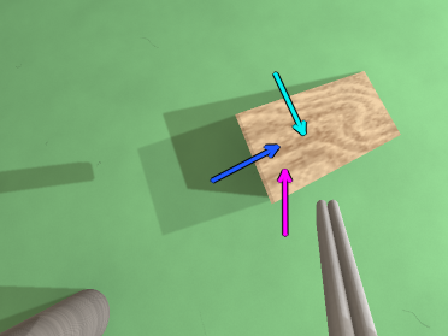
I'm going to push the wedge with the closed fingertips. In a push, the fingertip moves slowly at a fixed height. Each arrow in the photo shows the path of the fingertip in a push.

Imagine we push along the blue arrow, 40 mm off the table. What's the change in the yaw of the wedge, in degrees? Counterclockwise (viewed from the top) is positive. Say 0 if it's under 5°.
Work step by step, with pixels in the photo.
The push goes from (212, 180) to (276, 147).
In the photo, it goes mostly right.
The center of mass is at (306, 136).
The push's line passes through the center of mass.
Pushing right, through the center of mass, slides it with almost no turn.
Answer: 0
